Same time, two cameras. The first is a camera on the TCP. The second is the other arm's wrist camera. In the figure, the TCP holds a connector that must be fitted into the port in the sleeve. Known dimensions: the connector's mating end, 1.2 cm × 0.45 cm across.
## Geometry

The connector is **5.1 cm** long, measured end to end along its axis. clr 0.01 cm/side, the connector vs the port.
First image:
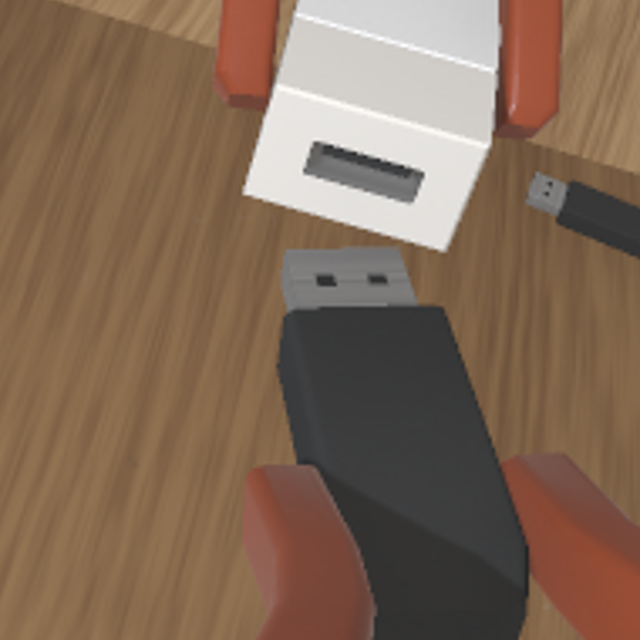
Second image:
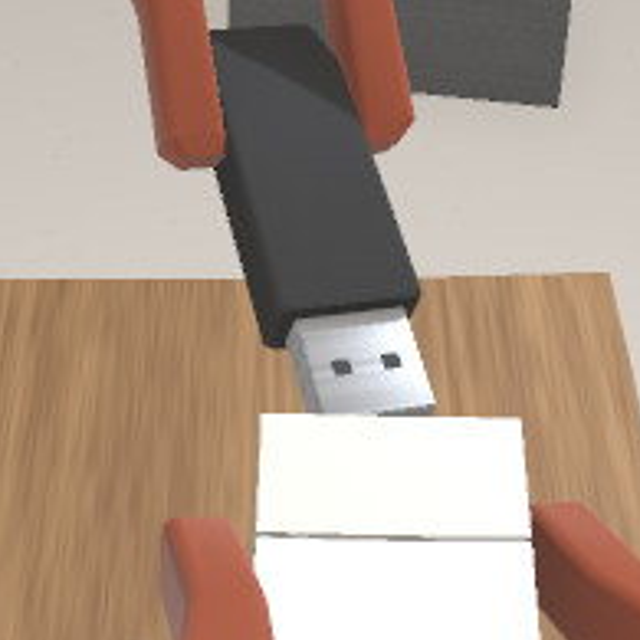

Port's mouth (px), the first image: [363, 172]
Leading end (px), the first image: [339, 264]
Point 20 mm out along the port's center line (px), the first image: [337, 303]
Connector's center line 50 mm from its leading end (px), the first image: [441, 631]
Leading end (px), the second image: [376, 424]
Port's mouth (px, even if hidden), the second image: [383, 465]
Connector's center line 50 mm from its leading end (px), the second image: [255, 49]
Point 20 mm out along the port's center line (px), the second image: [378, 304]
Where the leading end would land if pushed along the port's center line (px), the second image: [377, 497]
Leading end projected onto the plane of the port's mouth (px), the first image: [350, 209]
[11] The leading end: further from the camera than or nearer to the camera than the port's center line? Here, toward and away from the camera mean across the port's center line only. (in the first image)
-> Further
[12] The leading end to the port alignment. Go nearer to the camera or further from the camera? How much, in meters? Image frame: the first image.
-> Nearer, 0.0053 m
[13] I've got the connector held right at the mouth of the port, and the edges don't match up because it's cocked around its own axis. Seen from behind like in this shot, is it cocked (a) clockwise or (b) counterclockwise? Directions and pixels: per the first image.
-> b
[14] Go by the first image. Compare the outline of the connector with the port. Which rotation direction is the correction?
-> Clockwise
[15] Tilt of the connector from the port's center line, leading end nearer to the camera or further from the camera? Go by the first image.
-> Further
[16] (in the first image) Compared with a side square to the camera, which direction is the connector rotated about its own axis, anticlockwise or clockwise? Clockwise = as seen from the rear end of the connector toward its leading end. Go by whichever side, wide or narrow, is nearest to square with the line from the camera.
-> Clockwise
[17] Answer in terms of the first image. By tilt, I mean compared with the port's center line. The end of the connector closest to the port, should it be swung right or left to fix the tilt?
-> It should be swung right.
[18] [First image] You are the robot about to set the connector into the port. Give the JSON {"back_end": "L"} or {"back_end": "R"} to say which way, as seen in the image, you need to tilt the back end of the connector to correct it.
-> {"back_end": "L"}
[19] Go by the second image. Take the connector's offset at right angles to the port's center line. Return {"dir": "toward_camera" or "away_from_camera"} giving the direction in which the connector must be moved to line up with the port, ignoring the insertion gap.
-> {"dir": "toward_camera"}
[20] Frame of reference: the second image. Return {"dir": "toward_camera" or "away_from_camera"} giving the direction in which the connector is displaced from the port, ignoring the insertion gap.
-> {"dir": "away_from_camera"}
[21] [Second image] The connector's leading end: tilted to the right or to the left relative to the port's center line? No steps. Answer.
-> Right
